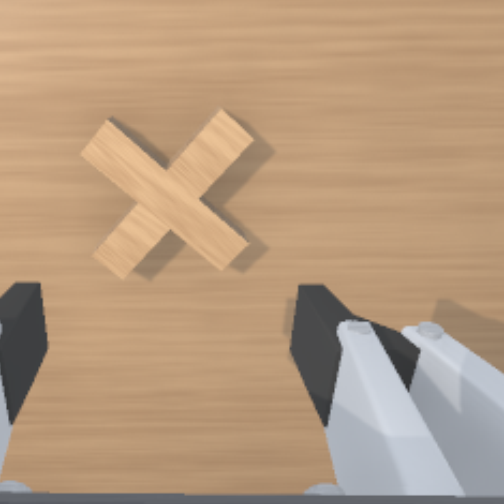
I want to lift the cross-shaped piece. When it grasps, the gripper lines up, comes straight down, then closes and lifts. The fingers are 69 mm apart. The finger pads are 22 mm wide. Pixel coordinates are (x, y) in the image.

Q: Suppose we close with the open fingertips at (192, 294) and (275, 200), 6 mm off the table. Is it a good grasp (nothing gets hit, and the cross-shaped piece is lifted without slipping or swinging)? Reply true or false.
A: true
